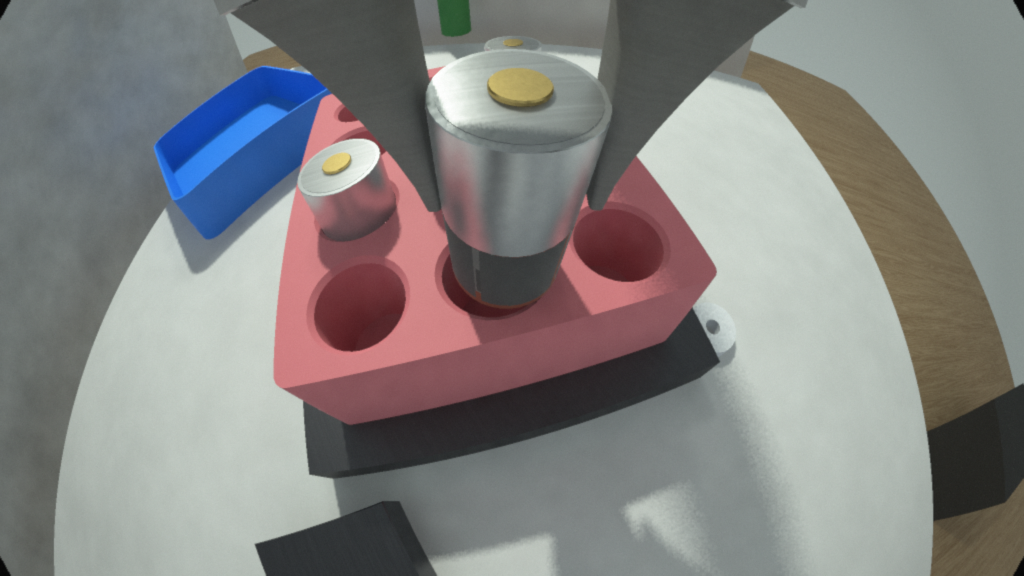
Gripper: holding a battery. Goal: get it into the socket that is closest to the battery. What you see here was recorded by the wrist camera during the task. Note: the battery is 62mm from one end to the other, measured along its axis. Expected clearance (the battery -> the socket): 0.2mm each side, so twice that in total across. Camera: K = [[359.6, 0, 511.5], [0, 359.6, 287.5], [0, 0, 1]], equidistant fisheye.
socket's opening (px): [492, 268]
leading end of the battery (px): [505, 259]
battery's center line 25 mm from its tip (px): [509, 210]
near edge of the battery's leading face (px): [509, 309]
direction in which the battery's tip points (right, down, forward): [-0.06, 0.42, 0.91]
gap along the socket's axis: 4.4 mm
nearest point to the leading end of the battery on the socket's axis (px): [491, 259]
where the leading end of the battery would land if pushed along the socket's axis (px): [505, 267]
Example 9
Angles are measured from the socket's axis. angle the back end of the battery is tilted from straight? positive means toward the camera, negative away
+8°
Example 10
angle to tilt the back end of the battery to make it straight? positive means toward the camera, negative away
-8°
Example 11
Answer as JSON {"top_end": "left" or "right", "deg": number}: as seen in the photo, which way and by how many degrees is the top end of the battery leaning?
{"top_end": "right", "deg": 3}
